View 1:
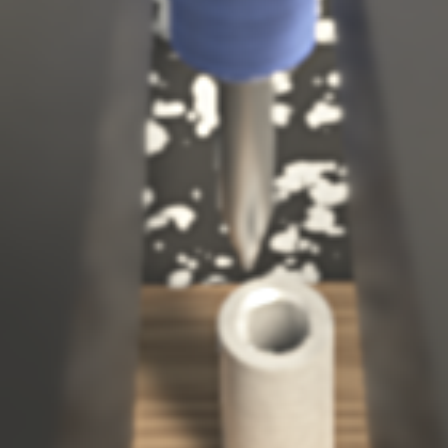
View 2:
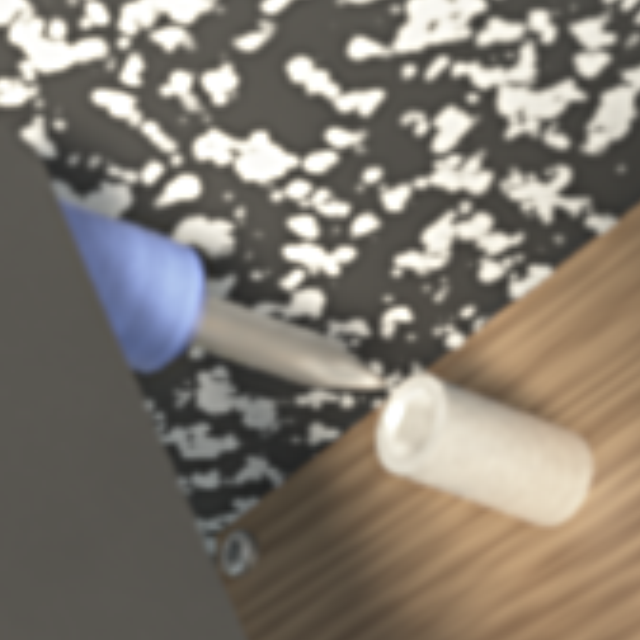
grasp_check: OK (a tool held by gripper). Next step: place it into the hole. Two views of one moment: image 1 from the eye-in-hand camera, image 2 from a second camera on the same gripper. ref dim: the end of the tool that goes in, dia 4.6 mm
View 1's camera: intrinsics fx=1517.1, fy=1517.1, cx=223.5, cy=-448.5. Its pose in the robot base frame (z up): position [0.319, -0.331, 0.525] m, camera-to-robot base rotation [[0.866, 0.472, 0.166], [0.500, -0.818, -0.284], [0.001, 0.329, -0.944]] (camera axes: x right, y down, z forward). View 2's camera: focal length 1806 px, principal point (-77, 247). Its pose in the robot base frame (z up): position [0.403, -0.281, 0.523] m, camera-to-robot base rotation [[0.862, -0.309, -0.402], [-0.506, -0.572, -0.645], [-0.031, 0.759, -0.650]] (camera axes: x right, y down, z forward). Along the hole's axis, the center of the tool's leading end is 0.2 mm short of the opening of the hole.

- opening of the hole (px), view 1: (275, 321)
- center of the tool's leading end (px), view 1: (247, 267)
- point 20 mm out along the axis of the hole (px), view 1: (272, 115)
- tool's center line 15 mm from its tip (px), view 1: (244, 123)
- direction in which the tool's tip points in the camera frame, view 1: [0.02, 0.93, 0.36]
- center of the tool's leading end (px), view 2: (385, 384)
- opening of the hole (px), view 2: (410, 423)
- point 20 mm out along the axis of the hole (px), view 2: (222, 353)
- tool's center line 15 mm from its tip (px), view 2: (249, 337)
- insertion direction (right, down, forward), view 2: [0.88, 0.33, 0.34]
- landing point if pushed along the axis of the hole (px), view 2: (386, 385)
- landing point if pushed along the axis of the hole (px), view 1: (247, 268)
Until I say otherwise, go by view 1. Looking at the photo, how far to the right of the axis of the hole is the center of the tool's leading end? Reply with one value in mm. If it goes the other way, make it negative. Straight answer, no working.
-2.2
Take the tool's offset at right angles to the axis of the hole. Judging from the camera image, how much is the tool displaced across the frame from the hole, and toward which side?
2.2 mm toward the left
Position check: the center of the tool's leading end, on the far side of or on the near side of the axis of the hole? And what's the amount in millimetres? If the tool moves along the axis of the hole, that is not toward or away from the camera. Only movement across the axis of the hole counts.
far side, 5.5 mm
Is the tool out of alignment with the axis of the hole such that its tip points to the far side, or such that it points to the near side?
far side
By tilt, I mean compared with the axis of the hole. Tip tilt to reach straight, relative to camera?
2.0° toward the camera.
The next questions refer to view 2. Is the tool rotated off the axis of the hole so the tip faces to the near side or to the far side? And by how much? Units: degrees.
far side, 1.5 deg
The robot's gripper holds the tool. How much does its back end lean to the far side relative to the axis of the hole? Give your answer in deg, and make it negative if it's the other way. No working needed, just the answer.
-1.5
